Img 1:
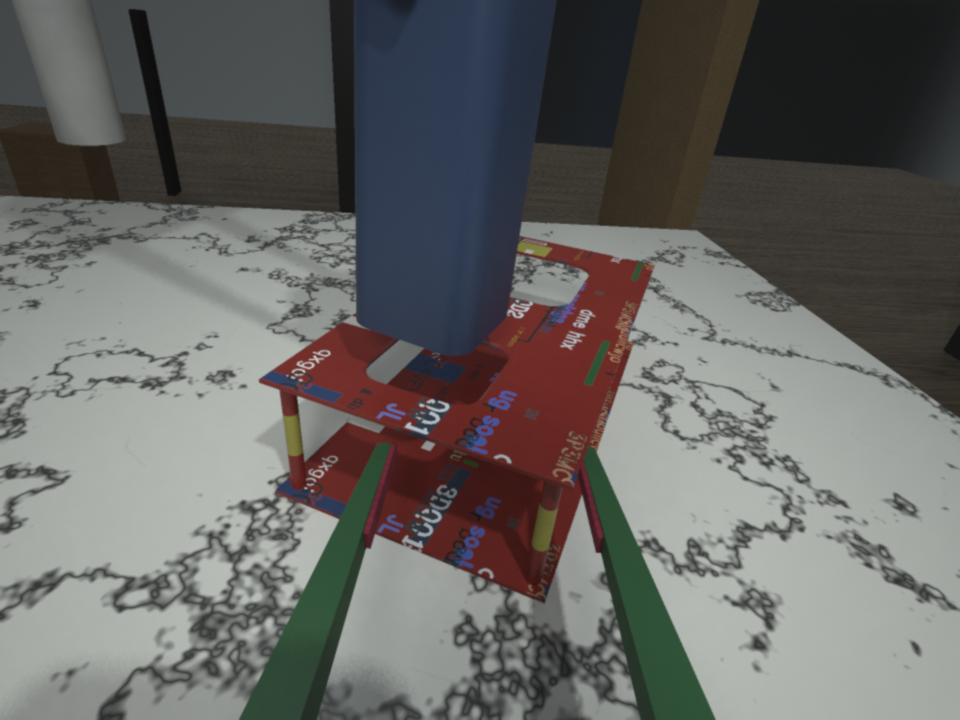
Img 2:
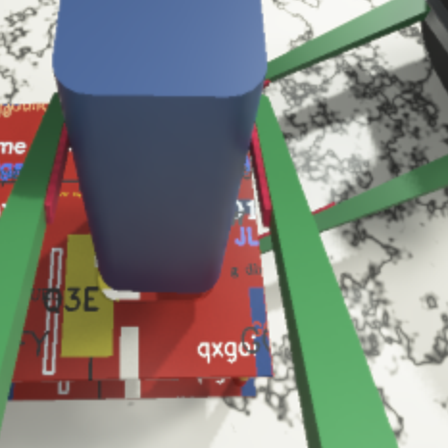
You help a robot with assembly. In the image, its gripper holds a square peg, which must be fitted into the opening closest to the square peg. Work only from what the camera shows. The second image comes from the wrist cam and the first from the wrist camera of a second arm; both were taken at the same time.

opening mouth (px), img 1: (440, 360)
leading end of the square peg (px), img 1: (434, 315)
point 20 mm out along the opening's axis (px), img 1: (443, 305)
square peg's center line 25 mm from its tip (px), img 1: (440, 237)
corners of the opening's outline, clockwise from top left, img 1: (356, 372), (415, 322), (515, 349), (471, 409)
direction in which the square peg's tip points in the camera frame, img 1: [-0.11, 0.85, 0.52]
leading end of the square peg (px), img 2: (160, 230)
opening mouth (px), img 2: (155, 239)
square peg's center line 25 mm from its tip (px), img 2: (160, 200)
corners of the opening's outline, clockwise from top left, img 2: (100, 186), (207, 184), (214, 298), (97, 300)
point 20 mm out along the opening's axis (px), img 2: (155, 220)
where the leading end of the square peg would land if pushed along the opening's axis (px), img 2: (159, 245)
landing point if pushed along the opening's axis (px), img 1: (432, 361)

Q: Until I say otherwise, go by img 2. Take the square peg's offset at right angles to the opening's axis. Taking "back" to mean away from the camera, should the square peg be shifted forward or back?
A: back

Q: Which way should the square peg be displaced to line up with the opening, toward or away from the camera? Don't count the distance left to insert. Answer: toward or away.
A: away

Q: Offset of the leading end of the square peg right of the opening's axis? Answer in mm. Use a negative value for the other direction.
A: 1.7

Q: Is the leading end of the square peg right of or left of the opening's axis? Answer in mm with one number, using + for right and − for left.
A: 1.7

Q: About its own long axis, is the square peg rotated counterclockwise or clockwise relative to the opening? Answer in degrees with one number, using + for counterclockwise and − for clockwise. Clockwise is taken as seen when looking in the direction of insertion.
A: -2

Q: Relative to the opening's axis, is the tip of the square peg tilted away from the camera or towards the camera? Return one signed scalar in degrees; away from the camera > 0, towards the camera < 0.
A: -1

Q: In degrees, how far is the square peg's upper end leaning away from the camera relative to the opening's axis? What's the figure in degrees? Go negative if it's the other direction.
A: 1

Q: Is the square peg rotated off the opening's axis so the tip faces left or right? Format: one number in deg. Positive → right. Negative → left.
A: 1
